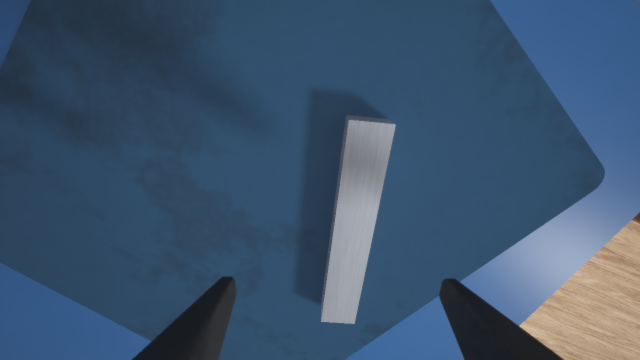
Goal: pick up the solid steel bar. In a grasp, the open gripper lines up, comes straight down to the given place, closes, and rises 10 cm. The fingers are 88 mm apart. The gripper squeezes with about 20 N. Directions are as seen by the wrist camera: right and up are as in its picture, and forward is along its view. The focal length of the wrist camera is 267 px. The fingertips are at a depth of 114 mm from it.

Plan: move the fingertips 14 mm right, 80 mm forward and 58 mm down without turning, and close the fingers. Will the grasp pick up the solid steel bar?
No
